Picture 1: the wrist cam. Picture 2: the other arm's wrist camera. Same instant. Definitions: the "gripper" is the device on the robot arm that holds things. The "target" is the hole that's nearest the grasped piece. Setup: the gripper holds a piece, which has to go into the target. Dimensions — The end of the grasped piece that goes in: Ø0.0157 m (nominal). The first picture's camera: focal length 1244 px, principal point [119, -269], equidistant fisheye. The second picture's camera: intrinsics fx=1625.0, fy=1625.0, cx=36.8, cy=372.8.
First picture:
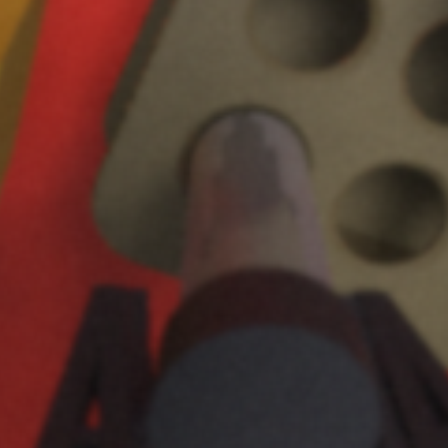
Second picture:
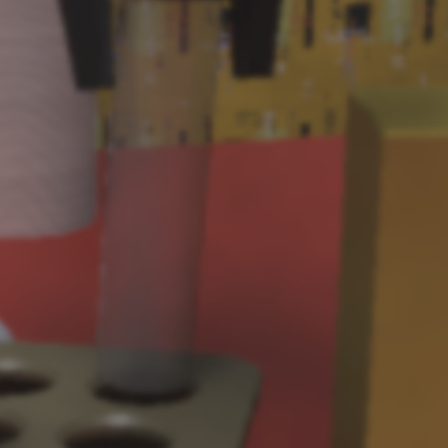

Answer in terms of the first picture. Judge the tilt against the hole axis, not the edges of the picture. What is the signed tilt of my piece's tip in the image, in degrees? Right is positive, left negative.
1.7°
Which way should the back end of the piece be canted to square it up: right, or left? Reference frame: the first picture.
It should be canted right.
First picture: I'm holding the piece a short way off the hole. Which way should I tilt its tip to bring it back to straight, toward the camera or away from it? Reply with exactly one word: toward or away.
toward
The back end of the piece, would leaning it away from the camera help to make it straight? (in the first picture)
Yes
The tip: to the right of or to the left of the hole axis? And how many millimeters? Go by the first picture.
Right, 0.4 mm
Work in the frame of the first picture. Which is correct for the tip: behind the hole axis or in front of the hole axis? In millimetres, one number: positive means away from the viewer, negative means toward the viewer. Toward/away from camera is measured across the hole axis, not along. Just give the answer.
-0.9
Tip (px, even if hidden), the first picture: [248, 164]
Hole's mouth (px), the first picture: [245, 166]
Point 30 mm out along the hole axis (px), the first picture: [260, 256]
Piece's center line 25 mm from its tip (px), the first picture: [252, 223]
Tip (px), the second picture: [142, 379]
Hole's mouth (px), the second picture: [143, 386]
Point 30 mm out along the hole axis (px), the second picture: [144, 208]
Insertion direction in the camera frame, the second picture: [0.01, 0.95, 0.32]
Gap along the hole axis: 1.6 mm
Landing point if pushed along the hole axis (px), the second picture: [142, 388]
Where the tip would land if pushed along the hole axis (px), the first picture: [247, 160]
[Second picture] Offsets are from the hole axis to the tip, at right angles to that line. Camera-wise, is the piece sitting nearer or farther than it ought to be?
nearer
